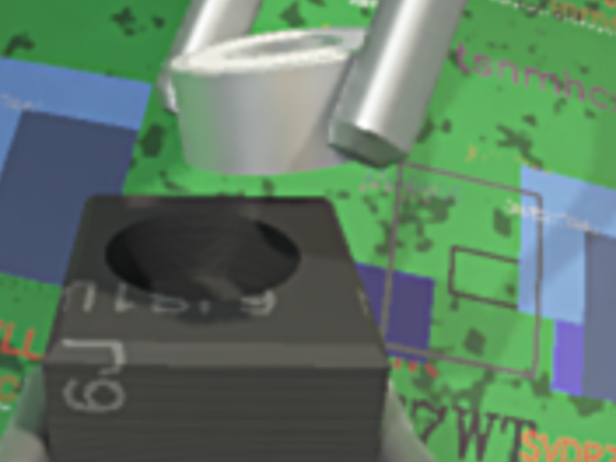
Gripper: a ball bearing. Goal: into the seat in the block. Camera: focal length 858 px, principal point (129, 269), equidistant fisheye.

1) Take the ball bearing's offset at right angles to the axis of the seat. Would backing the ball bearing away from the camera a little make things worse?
No
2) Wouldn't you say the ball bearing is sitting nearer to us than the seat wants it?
Yes
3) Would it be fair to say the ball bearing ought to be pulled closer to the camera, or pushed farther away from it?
pushed
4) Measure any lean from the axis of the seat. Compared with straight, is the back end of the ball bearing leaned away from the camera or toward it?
Away from the camera
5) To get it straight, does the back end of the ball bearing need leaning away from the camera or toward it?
Toward the camera
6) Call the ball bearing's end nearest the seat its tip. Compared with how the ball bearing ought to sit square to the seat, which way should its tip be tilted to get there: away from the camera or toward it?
Away from the camera
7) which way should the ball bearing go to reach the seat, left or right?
left
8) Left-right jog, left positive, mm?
10.7 mm
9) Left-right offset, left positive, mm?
-10.7 mm
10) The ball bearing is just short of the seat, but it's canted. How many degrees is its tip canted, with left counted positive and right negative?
-10°
